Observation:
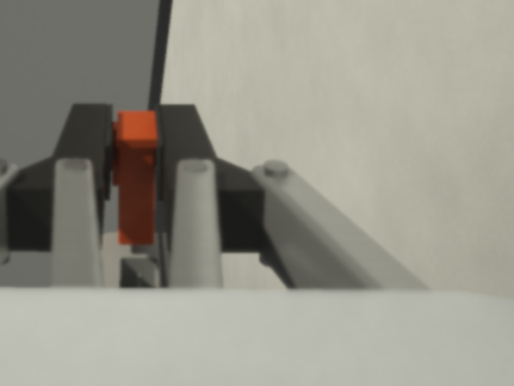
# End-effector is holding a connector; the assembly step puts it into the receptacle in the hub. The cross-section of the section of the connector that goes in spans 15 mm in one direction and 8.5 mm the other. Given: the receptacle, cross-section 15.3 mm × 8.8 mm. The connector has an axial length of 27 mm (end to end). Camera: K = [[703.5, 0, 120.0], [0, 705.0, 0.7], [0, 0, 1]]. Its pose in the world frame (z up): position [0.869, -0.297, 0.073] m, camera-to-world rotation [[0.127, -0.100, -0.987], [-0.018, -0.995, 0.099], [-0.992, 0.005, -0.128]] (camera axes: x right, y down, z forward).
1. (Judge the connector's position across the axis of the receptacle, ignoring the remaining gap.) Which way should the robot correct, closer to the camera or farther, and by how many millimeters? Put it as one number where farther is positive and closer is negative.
-16 mm
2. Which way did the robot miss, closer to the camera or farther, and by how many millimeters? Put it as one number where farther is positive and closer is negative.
+16 mm
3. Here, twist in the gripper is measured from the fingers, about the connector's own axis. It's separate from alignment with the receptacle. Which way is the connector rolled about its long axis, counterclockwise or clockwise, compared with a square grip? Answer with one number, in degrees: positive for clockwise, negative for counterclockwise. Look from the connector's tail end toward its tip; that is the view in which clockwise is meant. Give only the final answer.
0
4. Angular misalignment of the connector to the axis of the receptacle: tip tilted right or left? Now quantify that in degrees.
0°
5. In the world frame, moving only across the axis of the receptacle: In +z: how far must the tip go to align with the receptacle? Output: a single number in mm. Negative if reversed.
1
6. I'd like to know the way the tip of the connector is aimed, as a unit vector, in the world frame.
[-0.32, -0.95, -0.02]
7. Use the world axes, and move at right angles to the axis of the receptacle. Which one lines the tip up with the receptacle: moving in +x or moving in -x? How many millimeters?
+x, 15 mm
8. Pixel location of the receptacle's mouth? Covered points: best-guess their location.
(139, 277)
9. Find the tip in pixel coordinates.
(135, 228)
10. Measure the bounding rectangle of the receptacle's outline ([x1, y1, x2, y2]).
[119, 257, 160, 299]
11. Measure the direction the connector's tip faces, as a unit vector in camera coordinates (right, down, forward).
[0.00, 0.97, 0.23]
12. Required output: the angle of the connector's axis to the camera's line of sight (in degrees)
59°
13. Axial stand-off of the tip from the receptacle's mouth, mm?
3 mm
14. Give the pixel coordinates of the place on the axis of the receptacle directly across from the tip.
(139, 266)
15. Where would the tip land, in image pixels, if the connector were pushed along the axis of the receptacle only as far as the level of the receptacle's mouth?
(135, 238)
